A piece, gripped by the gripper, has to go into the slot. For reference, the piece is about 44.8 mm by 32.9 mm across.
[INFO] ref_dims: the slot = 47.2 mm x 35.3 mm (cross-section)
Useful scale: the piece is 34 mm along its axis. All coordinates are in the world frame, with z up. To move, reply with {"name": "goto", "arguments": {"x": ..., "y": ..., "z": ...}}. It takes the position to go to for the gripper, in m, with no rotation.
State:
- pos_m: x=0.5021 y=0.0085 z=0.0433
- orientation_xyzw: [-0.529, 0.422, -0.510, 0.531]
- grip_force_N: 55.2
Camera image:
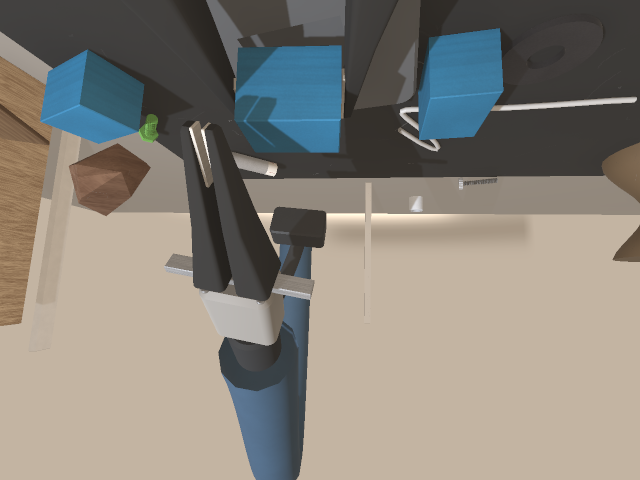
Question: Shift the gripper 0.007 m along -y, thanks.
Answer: {"name": "goto", "arguments": {"x": 0.5021, "y": 0.0015, "z": 0.0433}}
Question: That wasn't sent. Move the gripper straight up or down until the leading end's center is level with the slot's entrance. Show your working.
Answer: Now at x=0.5021 y=0.0085 z=0.0433
Move by x=0.0000 y=0.0000 z=-0.0059
x: 0.5021 + 0.0000 = 0.5021
y: 0.0085 + 0.0000 = 0.0085
z: 0.0433 - 0.0059 = 0.0374
Answer: {"name": "goto", "arguments": {"x": 0.5021, "y": 0.0085, "z": 0.0374}}
